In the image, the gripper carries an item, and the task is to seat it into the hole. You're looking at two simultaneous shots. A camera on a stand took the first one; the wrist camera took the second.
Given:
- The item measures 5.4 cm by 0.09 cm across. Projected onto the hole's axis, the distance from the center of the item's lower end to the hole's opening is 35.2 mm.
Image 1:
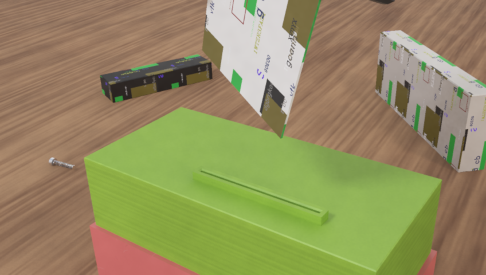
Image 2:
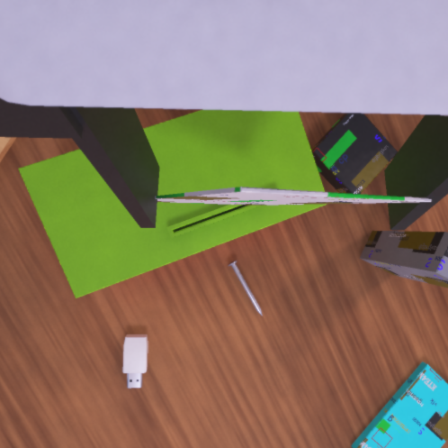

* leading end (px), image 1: (239, 91)
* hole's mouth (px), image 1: (256, 189)
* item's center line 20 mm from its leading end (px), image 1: (247, 47)
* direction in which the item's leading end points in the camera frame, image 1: [-0.15, 0.69, 0.70]
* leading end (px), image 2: (199, 202)
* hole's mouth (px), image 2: (224, 212)
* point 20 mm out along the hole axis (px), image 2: (228, 210)
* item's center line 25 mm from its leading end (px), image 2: (226, 201)
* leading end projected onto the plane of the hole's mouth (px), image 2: (197, 206)
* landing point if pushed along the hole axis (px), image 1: (242, 172)

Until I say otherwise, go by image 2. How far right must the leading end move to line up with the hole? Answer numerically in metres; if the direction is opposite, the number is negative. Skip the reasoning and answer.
0.0134

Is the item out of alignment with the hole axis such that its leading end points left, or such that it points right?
left

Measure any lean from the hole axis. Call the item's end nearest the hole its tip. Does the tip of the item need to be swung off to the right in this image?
Yes.

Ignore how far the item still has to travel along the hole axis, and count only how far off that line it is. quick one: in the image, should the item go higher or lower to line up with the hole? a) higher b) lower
b

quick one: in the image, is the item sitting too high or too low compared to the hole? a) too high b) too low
a

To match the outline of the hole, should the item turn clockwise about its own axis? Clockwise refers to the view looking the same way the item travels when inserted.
no

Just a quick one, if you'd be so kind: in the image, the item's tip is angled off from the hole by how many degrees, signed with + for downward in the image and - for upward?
-2.3°

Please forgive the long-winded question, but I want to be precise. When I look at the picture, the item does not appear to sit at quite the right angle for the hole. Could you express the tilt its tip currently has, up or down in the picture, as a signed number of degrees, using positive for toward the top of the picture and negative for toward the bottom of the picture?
+2.3°

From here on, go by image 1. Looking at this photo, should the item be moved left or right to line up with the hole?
It should be moved right.

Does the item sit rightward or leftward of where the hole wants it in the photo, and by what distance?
Leftward, 5.3 mm

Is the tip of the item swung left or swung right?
It's swung left.
